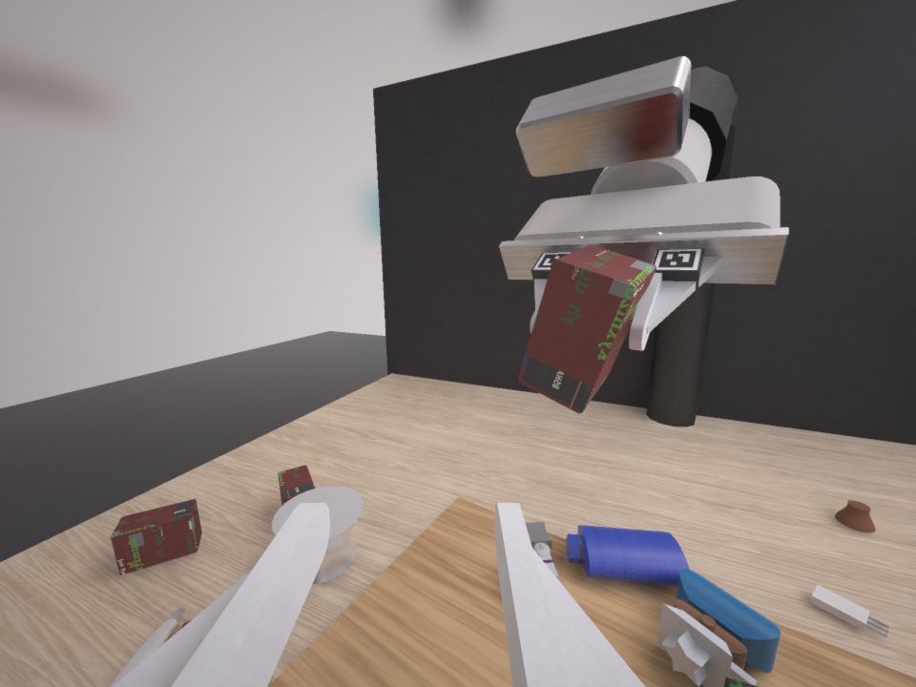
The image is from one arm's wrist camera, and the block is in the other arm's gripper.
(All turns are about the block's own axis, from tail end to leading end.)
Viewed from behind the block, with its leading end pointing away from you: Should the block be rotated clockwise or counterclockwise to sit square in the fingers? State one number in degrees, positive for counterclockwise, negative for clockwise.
-18.3
